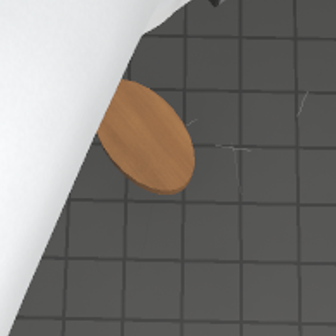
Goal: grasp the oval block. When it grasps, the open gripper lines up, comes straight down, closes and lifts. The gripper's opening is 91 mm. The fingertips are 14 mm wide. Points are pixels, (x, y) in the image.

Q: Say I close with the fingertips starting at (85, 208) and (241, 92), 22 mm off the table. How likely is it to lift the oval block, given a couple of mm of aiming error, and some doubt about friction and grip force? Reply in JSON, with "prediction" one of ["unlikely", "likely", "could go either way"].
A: {"prediction": "unlikely"}
